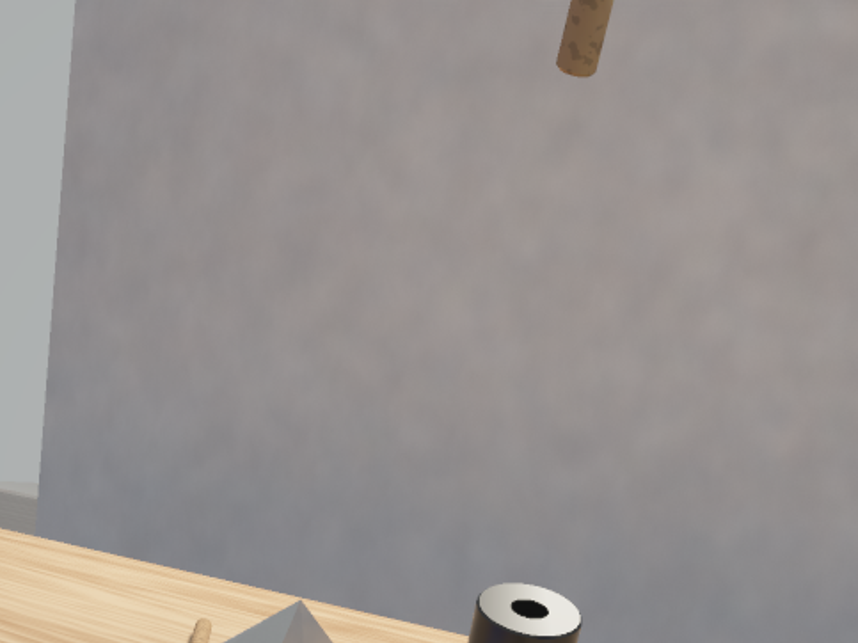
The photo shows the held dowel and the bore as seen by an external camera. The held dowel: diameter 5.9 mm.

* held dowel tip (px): (574, 71)
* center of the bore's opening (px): (529, 609)
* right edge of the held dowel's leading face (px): (590, 75)
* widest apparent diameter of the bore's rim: 39 px
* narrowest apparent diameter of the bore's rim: 18 px
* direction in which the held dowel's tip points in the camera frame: [-0.20, 0.85, 0.50]
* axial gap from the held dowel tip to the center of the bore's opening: 8.38 cm
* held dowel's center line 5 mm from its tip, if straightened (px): (582, 37)
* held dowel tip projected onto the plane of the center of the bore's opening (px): (469, 580)
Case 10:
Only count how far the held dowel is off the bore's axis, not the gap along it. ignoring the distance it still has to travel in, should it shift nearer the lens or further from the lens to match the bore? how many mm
nearer the lens, 5.2 mm
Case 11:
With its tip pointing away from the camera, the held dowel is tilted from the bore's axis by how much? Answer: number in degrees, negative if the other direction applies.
3
